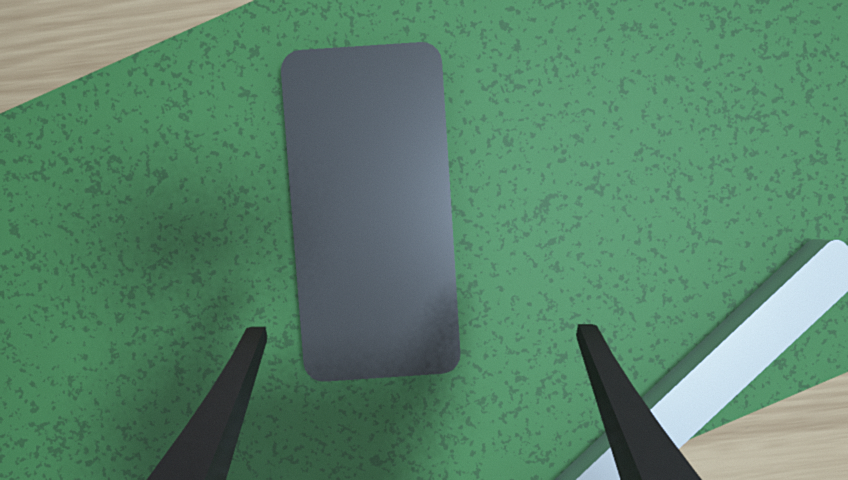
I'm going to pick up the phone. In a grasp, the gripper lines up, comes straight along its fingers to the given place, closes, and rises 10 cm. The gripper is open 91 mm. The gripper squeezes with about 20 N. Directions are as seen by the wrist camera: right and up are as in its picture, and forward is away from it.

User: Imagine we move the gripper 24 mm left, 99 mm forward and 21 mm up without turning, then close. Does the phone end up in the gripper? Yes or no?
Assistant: Yes

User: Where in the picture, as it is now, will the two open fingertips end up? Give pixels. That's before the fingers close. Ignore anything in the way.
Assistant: [275, 253] and [468, 251]

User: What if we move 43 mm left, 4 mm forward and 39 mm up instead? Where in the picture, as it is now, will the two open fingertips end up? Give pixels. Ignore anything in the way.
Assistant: [125, 199] and [429, 197]

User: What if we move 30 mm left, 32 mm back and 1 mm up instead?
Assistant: [101, 351] and [489, 348]

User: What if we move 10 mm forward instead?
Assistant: [275, 326] and [568, 324]

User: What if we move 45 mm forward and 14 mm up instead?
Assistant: [300, 273] and [543, 271]

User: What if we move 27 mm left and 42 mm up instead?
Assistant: [174, 186] and [484, 184]

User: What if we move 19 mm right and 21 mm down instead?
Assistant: [330, 402] and [641, 399]

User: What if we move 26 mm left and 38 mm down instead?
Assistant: [178, 461] and [489, 459]
